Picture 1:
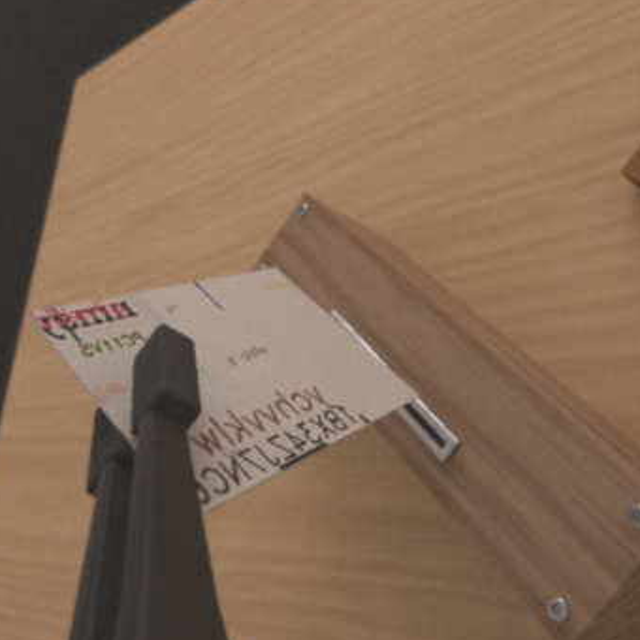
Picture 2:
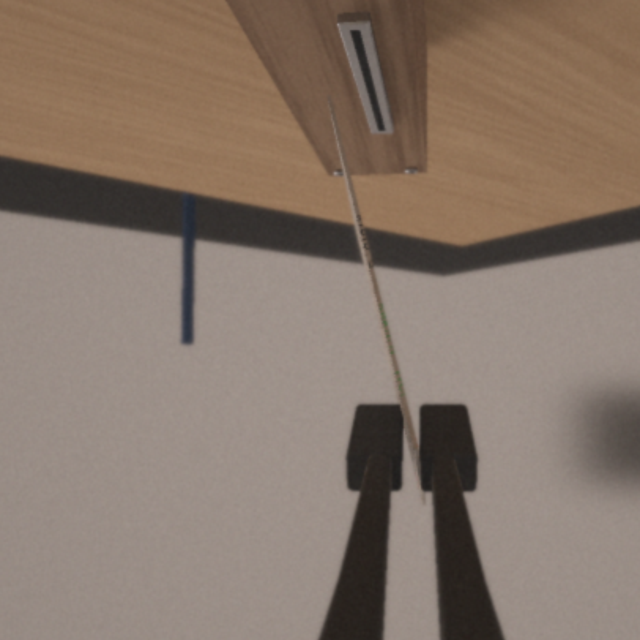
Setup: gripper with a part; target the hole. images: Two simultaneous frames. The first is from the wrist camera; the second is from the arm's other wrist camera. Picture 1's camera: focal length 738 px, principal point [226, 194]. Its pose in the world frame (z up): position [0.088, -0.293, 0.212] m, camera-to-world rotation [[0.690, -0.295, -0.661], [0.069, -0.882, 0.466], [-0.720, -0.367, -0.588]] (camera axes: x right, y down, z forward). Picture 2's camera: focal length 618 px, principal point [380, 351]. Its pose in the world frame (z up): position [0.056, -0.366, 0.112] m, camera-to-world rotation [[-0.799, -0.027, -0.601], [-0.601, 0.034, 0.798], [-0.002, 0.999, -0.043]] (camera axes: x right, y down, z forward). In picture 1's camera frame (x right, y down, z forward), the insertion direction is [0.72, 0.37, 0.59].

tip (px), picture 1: [342, 328]
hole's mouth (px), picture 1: [381, 377]
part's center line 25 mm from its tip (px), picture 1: [289, 345]
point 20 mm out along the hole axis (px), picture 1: [337, 361]
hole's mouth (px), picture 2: [370, 89]
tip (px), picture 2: [345, 173]
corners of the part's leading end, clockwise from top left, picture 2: [327, 99], [331, 99], [358, 228], [355, 229]
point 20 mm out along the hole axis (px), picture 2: [370, 164]
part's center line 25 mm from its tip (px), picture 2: [363, 248]
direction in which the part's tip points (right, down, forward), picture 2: [-0.21, -0.88, 0.42]
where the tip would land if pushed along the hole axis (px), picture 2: [345, 99]
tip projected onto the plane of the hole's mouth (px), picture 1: [386, 346]
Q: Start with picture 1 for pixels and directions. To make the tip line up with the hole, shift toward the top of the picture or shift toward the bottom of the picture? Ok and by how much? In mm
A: 8.9 mm down
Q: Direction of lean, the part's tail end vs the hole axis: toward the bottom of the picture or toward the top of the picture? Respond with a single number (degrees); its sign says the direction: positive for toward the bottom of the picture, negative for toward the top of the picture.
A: 21
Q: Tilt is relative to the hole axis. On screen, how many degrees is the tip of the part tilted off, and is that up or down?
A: 21°, up
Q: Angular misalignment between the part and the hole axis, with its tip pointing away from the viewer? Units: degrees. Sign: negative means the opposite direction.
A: 15
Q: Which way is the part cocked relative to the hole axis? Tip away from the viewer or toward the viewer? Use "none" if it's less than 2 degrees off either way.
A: away
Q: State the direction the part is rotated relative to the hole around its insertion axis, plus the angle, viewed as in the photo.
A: clockwise, 3°
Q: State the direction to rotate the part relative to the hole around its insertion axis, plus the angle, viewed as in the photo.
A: counterclockwise, 3°
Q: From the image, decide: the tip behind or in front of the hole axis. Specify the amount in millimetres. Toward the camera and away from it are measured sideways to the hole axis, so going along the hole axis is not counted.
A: 2.0 mm behind
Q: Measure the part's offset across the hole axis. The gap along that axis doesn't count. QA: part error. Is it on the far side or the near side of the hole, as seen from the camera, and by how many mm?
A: Far side, 2.0 mm
